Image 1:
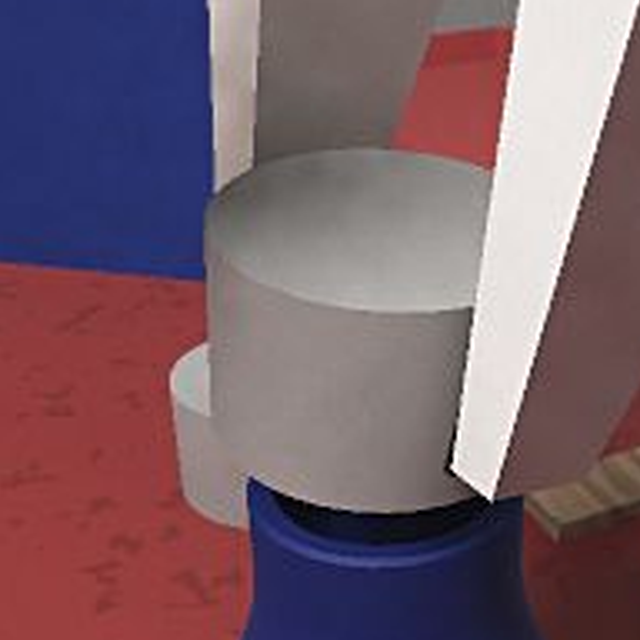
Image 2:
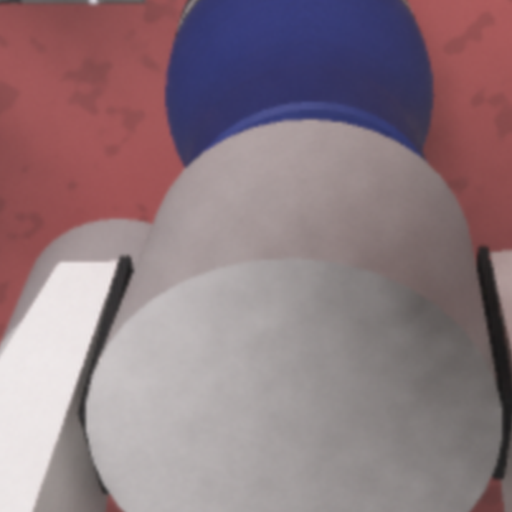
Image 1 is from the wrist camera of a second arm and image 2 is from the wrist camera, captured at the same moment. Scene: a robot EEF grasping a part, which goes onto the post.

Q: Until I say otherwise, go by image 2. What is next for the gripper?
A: Tilt the part's rear end 6° right, pivoting on its leading end. Move the part 1 mm away from the camera. Then slide it straight on.
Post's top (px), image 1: (386, 477)
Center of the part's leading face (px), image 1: (377, 410)
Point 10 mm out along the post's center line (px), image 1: (384, 409)
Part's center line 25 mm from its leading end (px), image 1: (386, 227)
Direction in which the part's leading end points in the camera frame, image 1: [-0.10, 0.84, 0.54]
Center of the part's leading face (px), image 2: (311, 262)
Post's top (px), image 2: (309, 222)
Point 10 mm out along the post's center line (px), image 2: (312, 268)
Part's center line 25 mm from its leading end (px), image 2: (295, 427)
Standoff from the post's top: 10 mm
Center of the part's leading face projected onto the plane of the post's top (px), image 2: (308, 215)
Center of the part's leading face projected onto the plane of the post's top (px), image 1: (379, 480)
